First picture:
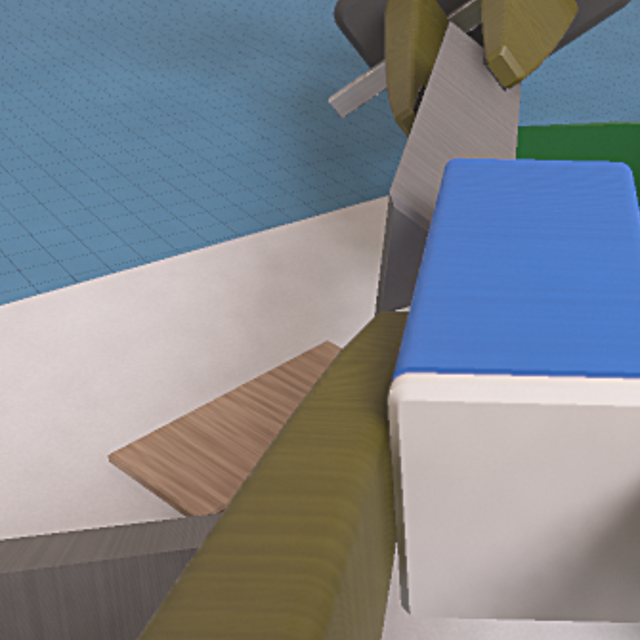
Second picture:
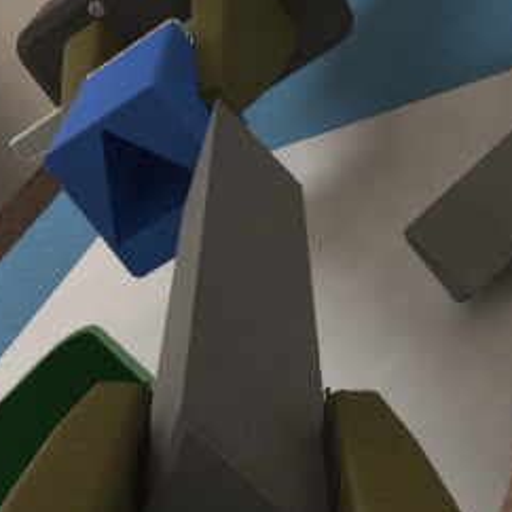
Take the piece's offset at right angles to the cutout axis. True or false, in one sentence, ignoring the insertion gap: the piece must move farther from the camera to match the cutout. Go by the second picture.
True, it must move farther from the camera.
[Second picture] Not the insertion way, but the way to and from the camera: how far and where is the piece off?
9.9 mm too close to the camera
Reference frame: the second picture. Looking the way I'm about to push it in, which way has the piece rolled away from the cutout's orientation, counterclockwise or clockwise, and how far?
Clockwise, 21°.
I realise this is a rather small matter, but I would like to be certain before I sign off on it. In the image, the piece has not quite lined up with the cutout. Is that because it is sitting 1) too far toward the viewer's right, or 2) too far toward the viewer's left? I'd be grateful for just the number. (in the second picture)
1
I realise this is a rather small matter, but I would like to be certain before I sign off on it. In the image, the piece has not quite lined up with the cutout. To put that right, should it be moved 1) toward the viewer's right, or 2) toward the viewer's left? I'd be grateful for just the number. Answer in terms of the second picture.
2
